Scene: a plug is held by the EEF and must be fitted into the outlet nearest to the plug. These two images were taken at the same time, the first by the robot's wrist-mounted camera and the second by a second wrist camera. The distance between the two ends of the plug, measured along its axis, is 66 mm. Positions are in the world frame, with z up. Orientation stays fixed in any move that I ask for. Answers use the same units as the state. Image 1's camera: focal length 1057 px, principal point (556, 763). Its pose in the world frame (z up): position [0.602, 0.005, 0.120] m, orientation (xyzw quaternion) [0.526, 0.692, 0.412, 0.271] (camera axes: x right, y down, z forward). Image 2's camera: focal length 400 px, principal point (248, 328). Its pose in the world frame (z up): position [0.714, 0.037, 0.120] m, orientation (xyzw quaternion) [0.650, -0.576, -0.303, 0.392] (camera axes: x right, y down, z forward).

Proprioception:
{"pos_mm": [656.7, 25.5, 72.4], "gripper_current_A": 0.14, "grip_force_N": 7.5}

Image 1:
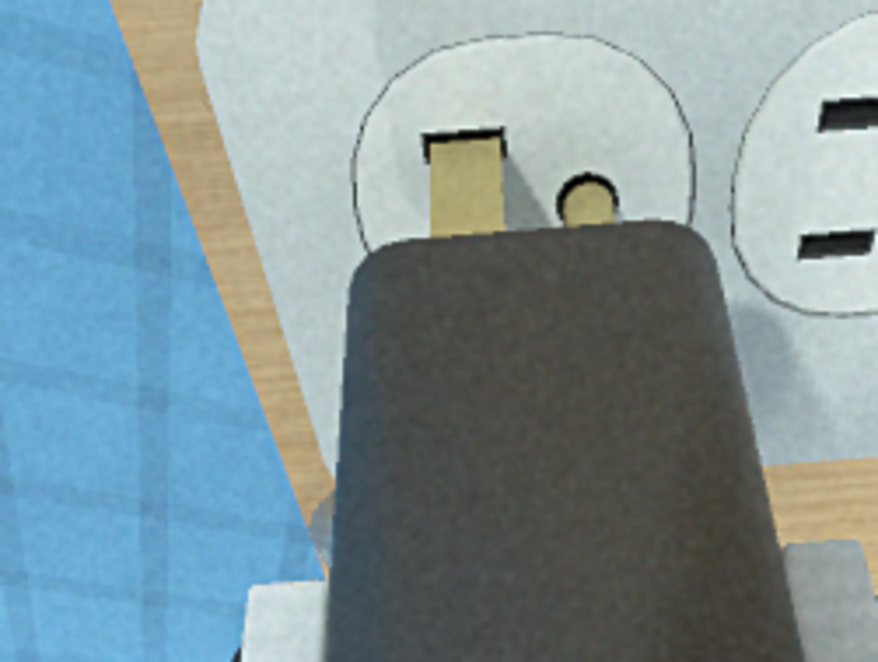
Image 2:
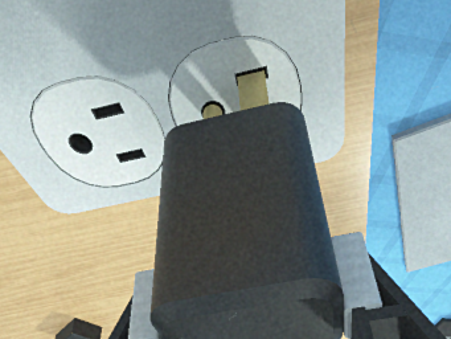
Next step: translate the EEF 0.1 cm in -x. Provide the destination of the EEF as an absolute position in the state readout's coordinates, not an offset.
[655.7, 25.5, 72.4]
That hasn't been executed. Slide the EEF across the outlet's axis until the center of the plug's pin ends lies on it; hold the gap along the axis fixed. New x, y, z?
[656.7, 25.4, 72.4]
